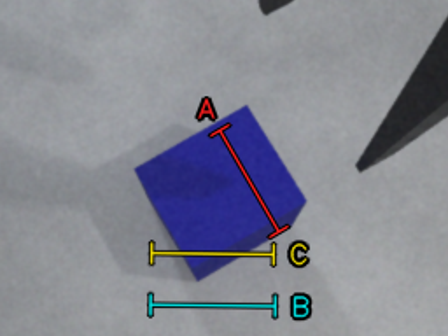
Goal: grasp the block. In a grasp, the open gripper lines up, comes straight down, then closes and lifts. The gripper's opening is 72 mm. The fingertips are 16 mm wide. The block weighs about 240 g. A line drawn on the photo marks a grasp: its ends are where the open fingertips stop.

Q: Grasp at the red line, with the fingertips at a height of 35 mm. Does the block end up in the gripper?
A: Yes.
